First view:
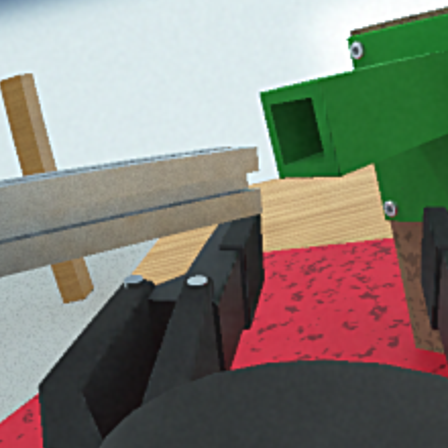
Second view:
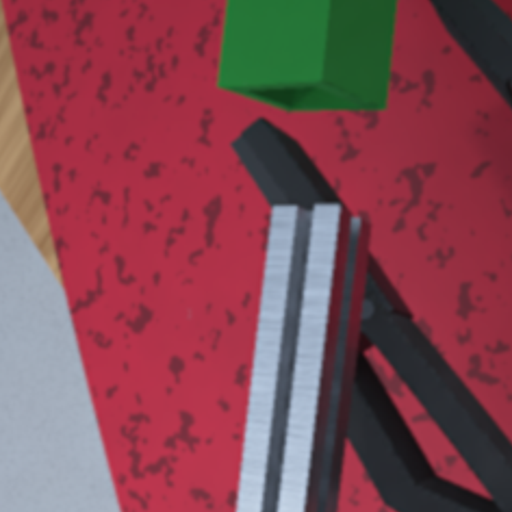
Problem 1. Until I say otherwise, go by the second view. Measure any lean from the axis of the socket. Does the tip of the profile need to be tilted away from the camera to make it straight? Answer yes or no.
no
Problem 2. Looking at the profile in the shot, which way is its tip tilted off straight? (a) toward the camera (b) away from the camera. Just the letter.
b
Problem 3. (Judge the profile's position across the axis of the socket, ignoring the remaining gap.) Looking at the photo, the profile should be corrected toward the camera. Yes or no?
Yes
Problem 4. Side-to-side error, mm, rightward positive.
6.5 mm
